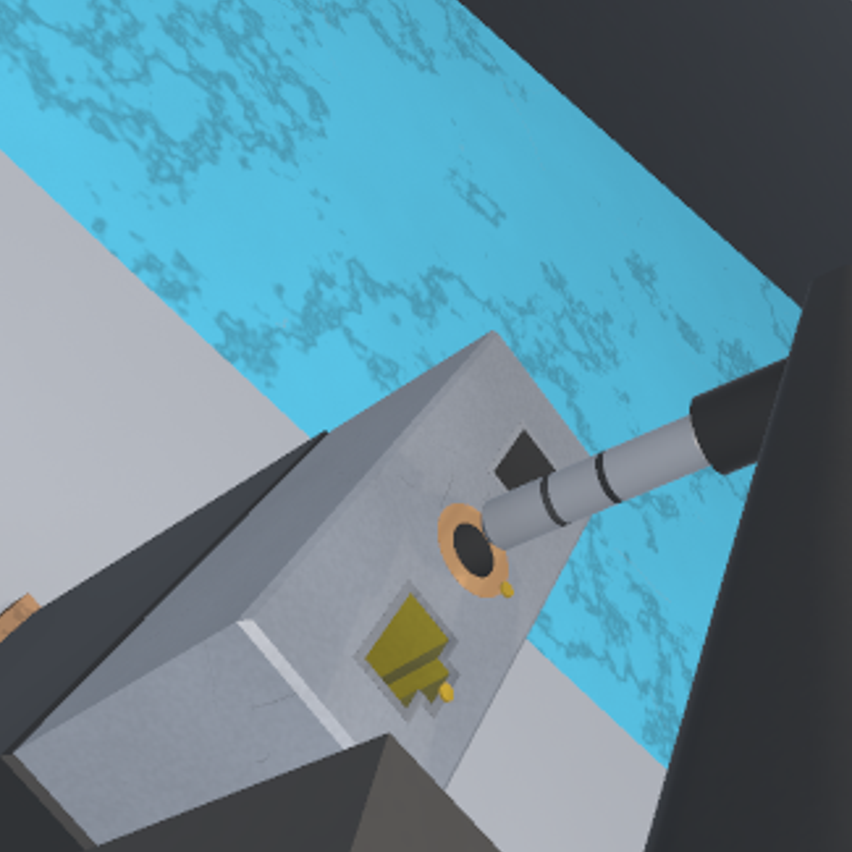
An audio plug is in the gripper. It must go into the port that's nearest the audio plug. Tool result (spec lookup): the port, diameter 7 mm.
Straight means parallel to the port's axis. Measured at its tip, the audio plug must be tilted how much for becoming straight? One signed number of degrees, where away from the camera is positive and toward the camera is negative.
+3.9°
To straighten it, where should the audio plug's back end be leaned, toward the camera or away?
It should be leaned toward the camera.
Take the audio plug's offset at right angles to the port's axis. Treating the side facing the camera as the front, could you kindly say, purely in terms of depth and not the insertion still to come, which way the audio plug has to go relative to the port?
Toward the front
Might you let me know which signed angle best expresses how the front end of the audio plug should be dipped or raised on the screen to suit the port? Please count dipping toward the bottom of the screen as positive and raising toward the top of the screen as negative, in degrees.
+6.4°
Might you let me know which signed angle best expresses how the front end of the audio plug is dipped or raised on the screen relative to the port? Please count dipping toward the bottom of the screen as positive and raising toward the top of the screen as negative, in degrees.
-6.4°
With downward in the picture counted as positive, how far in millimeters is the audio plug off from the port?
-1.3 mm
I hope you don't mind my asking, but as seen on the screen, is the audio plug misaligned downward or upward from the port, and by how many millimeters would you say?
Upward, 1.3 mm
